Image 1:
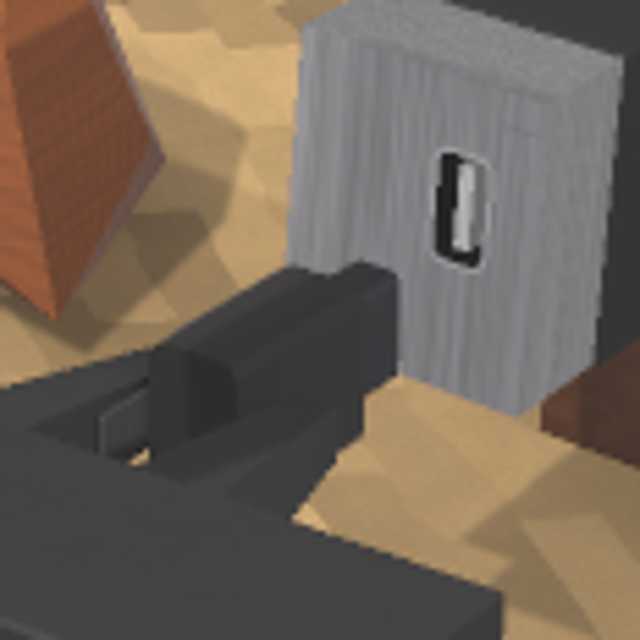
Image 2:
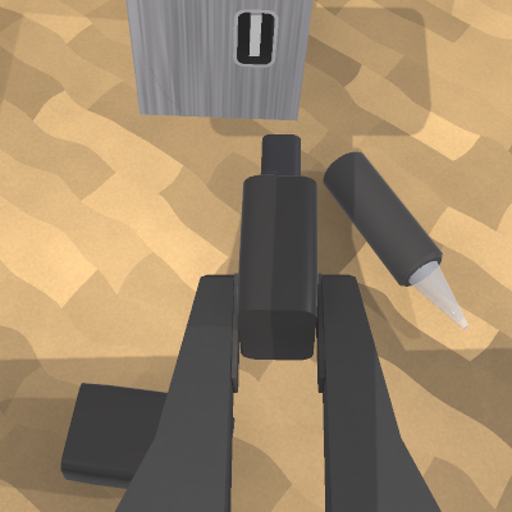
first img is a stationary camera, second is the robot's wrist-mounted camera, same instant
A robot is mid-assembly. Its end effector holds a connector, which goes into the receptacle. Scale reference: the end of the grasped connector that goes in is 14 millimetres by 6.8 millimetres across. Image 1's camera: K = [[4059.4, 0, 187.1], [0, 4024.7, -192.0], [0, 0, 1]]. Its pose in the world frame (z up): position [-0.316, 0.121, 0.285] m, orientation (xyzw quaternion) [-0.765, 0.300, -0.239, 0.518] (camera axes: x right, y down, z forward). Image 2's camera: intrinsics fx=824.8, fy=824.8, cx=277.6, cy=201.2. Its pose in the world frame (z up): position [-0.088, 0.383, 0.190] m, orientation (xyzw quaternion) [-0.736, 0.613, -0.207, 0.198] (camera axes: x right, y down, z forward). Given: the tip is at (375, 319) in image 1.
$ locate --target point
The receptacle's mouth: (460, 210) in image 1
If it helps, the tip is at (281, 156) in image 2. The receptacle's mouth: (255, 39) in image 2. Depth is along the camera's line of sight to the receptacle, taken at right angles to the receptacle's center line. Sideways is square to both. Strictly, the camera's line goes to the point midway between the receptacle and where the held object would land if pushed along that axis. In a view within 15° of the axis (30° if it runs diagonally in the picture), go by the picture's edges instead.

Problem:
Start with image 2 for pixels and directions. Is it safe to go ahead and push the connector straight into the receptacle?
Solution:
No. Twist the connector 4° clockwise, as seen from its back end. Shift the connector 5.1 mm to the left and 2.8 mm toward the viewer. Then slide it straight in.
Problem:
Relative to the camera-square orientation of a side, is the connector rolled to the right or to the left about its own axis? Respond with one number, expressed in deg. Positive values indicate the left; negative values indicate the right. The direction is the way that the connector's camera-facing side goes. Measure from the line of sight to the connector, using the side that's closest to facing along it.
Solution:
1
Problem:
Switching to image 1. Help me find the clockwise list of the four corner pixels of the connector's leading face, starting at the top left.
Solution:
(351, 256), (401, 271), (399, 382), (350, 366)
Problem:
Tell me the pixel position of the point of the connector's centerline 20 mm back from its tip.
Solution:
(273, 383)
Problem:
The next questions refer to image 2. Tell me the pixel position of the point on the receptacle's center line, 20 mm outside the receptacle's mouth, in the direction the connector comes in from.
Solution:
(253, 119)
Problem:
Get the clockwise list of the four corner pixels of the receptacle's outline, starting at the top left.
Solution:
(238, 11), (275, 13), (271, 65), (236, 63)
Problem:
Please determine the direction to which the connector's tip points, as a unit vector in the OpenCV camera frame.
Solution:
[0.02, -0.84, 0.54]
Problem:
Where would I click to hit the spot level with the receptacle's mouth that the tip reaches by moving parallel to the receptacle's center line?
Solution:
(281, 49)
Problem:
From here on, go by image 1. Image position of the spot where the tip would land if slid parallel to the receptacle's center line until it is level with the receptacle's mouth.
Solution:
(496, 242)
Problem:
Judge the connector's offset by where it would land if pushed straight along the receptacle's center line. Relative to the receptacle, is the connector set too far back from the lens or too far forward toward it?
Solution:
Too far forward toward the lens, 1.9 mm.
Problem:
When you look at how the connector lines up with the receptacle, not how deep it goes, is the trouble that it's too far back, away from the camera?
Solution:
No
